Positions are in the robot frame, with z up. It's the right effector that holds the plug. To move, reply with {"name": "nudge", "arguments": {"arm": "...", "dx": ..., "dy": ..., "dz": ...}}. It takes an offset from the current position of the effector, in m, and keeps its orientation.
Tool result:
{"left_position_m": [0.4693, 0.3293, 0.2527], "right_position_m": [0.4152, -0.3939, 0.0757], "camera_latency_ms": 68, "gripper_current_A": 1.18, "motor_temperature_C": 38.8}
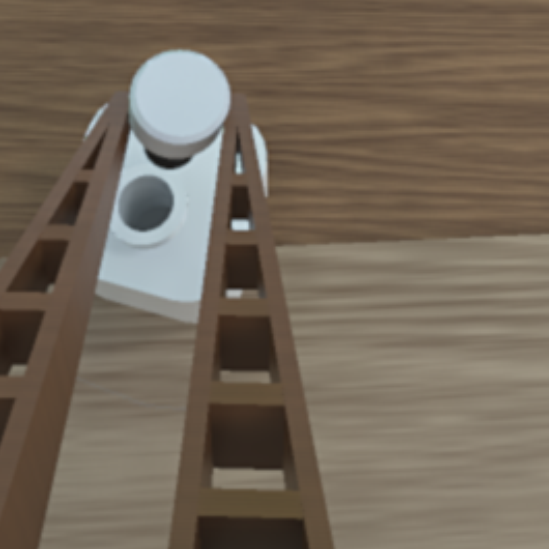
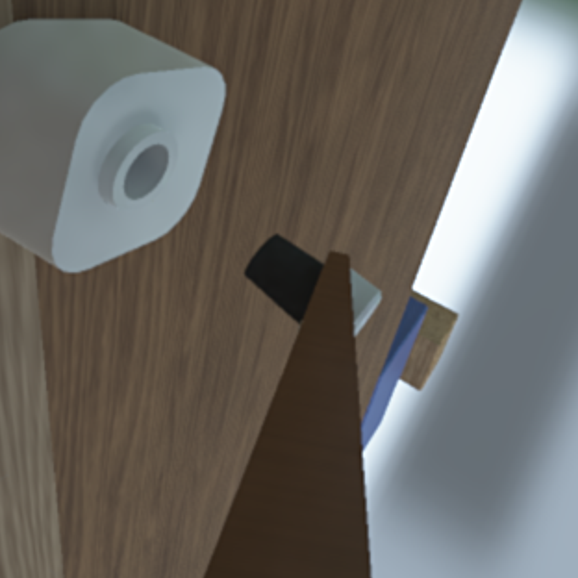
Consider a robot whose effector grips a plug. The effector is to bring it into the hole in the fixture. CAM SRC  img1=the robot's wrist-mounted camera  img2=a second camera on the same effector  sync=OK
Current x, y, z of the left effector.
[0.4693, 0.3293, 0.2527]
